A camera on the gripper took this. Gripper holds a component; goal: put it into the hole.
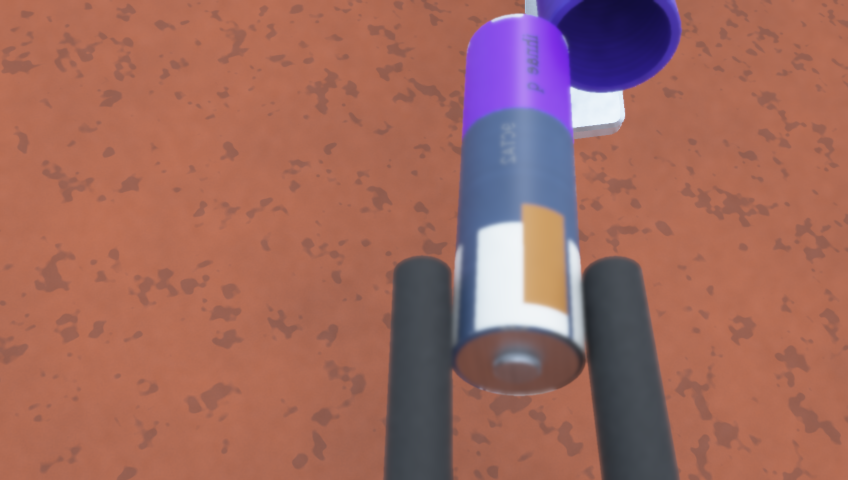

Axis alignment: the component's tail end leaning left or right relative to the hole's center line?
Left
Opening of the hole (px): [610, 41]
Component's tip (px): [517, 54]
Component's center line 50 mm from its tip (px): [517, 275]
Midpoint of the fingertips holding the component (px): [516, 281]
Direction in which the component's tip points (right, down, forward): [0.07, -0.77, 0.63]
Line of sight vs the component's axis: 39°
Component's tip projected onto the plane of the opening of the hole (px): [517, 50]
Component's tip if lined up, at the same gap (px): [611, 45]
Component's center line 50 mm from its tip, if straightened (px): [535, 271]
